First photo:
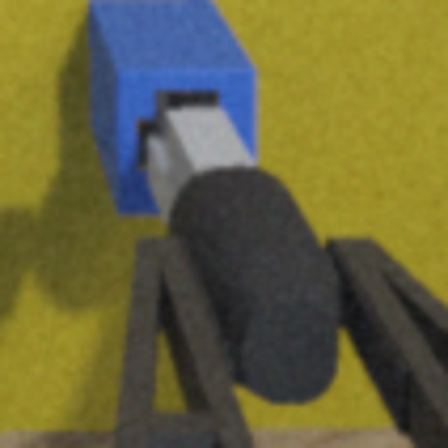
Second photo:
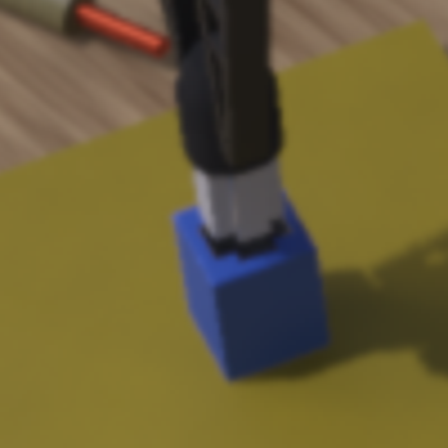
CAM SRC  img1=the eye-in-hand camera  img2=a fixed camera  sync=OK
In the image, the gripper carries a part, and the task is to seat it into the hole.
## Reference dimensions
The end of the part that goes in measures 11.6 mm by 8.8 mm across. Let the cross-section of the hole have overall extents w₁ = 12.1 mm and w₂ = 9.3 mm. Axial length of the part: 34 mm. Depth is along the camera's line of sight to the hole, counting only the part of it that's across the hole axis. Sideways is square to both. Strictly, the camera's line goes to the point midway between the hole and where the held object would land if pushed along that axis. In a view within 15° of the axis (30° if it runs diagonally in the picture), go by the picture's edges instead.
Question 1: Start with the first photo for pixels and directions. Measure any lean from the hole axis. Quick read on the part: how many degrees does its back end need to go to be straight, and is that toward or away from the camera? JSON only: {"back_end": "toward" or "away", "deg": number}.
{"back_end": "toward", "deg": 2.3}
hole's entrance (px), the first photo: (187, 143)
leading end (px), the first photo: (193, 157)
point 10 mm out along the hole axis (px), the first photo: (206, 187)
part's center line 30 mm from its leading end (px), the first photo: (278, 326)
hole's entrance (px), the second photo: (244, 229)
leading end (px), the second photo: (242, 215)
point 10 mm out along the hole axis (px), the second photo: (237, 185)
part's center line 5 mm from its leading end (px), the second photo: (239, 192)
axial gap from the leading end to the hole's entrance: 0.0033 m
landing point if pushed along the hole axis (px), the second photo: (244, 229)
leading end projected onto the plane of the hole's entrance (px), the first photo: (187, 143)
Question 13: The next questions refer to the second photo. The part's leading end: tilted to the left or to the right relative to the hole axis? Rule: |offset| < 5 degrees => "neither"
neither
